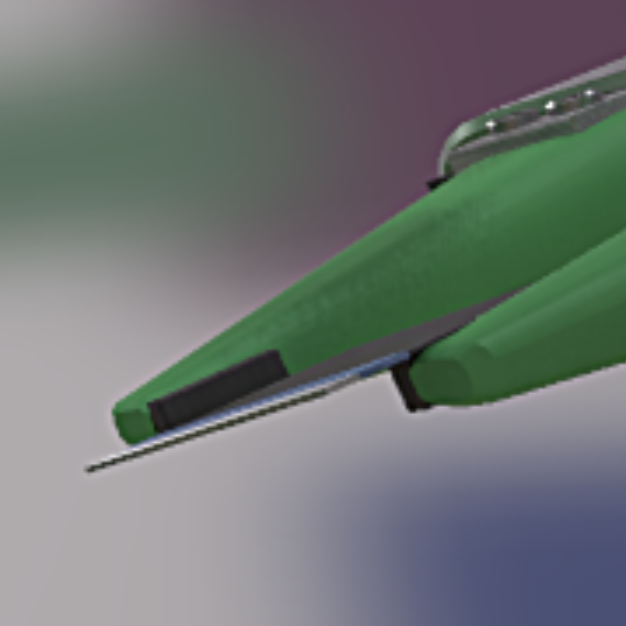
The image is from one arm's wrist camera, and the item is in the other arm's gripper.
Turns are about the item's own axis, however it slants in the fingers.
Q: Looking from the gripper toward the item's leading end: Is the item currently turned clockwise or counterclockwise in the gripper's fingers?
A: Clockwise

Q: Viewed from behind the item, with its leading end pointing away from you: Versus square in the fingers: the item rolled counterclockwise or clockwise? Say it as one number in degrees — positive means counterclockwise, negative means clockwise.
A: -8

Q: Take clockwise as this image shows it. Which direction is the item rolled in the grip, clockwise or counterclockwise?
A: Counterclockwise

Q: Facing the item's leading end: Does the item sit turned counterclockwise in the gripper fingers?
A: Yes
